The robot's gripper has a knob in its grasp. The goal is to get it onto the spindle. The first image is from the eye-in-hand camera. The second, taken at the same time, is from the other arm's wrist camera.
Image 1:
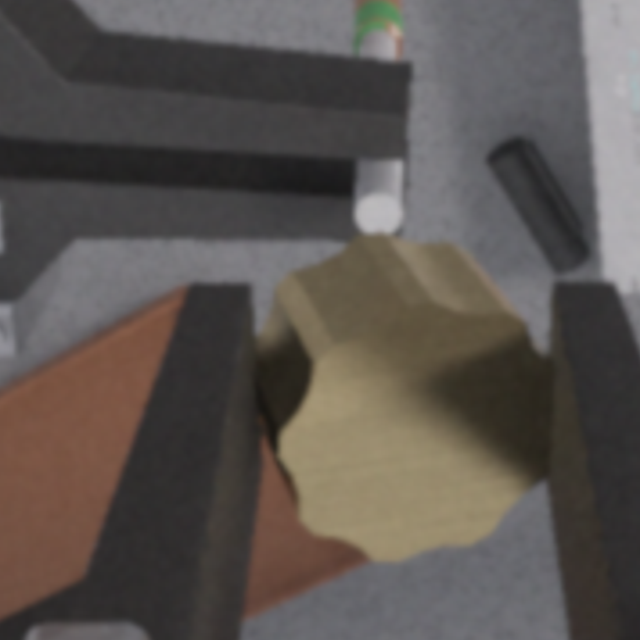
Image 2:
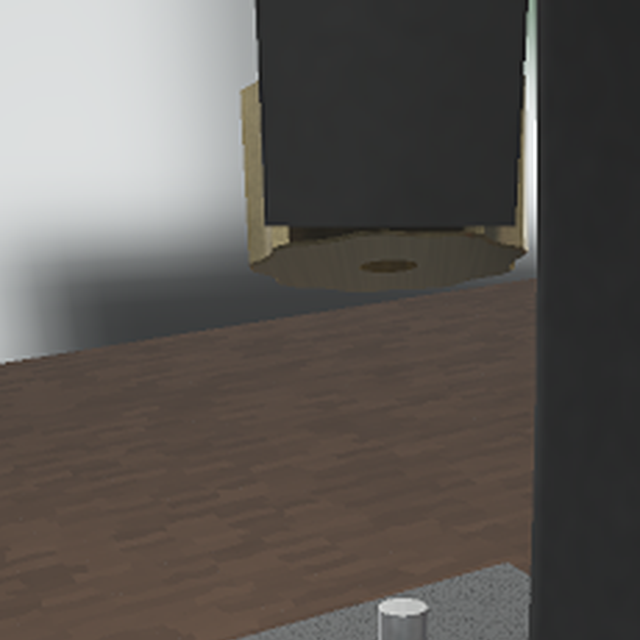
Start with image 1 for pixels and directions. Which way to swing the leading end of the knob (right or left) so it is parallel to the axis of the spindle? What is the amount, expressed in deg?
Right, 17°
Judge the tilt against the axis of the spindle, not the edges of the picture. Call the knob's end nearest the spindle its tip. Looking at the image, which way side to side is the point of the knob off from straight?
Left
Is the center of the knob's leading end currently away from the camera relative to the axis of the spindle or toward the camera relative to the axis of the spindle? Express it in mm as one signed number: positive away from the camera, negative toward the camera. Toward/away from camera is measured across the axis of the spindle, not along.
-1.3
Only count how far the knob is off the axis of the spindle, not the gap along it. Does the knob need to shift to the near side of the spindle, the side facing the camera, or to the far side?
far
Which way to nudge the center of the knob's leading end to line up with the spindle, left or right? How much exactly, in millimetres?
Right, 0.2 mm
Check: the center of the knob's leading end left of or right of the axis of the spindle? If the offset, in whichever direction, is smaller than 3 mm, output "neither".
neither
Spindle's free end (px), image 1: [379, 214]
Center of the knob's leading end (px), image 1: [377, 355]
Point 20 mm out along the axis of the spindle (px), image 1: [379, 300]
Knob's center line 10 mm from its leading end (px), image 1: [411, 409]
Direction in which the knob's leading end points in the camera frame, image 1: [-0.31, -0.44, 0.85]
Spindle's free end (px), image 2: [402, 606]
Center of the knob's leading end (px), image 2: [388, 266]
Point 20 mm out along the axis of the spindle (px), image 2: [402, 411]
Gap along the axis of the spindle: 33.0 mm
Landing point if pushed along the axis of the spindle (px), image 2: [389, 607]
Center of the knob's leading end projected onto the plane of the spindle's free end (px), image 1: [377, 203]
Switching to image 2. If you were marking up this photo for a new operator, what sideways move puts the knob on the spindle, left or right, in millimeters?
Right, 1.3 mm
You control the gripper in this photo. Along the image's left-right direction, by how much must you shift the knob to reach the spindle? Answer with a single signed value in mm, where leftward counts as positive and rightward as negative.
-1.3 mm
